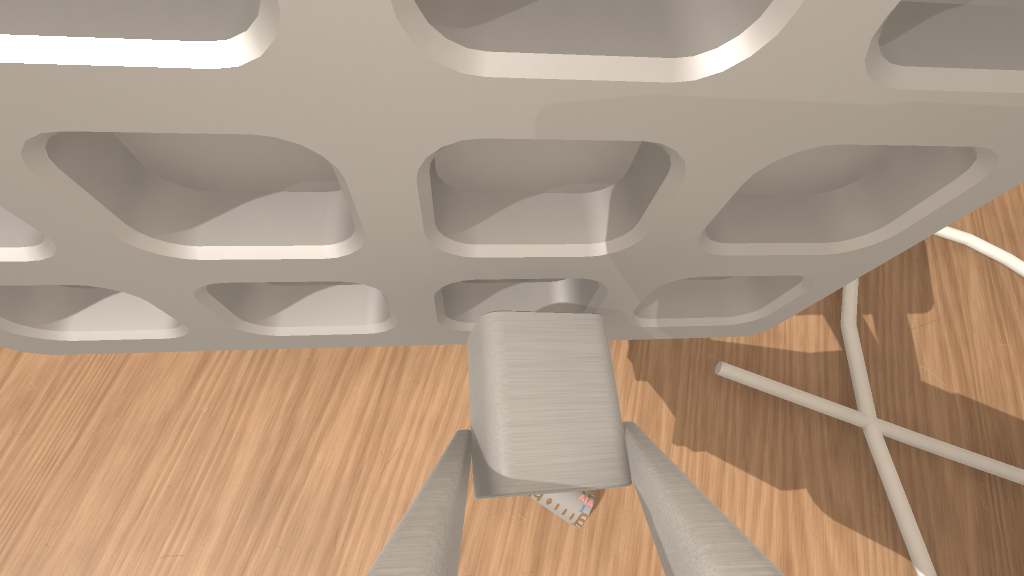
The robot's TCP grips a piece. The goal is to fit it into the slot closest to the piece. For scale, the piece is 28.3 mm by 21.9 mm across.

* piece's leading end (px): (534, 328)
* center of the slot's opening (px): (518, 307)
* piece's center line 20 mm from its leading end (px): (543, 418)
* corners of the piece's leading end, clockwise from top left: (483, 309), (612, 312), (574, 344), (464, 343)
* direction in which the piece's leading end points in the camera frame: [-0.08, -0.91, 0.40]
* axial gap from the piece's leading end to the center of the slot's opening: 5.5 mm
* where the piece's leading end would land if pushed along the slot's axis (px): (532, 306)
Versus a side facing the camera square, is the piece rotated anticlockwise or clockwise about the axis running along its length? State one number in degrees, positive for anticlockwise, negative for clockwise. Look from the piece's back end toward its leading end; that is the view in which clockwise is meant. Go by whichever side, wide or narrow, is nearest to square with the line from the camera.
-19.3
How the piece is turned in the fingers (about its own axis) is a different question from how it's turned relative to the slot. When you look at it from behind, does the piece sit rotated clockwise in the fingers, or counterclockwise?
clockwise
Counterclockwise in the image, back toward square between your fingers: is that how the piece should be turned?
Yes
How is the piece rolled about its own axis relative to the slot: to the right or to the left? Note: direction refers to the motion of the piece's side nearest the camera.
right
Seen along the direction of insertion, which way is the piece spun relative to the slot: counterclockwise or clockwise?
It's spun clockwise.
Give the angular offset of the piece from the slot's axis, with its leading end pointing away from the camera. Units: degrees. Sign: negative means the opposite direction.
-0.1
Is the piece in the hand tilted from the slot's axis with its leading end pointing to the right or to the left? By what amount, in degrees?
1.2 degrees left
